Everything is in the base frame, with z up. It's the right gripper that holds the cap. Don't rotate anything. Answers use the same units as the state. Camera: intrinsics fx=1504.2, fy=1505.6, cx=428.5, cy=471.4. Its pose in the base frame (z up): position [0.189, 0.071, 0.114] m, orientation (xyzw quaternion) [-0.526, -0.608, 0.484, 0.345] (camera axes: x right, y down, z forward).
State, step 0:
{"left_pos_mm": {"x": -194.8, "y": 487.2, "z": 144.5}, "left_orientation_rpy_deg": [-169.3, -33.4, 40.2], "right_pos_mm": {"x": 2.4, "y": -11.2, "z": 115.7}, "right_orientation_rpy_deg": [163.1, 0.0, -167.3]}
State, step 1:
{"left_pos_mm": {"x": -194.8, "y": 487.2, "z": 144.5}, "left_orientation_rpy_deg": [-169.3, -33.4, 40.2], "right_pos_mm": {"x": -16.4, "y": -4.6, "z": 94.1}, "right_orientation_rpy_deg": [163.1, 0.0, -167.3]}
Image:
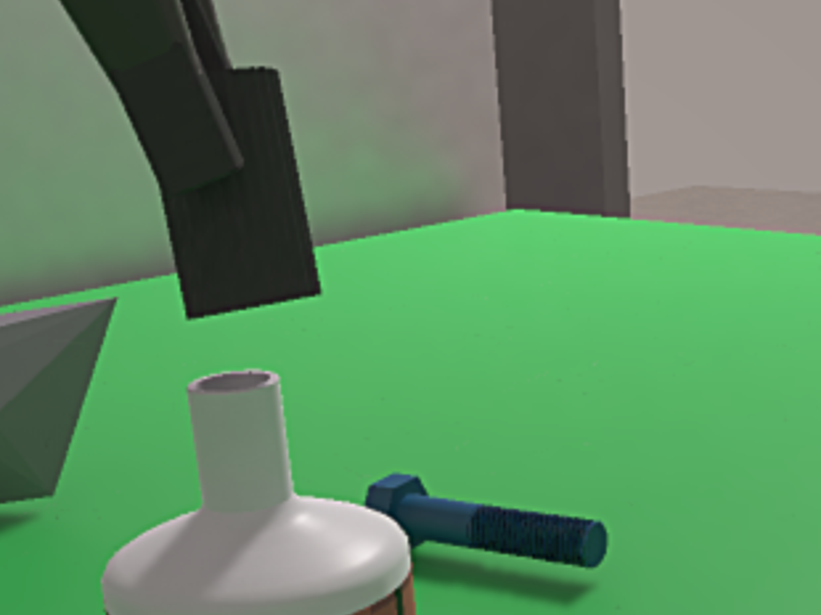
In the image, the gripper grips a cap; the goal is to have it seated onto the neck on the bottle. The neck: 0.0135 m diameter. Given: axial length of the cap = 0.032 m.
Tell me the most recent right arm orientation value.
[163.1, 0.0, -167.3]

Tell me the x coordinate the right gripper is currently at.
-16.4
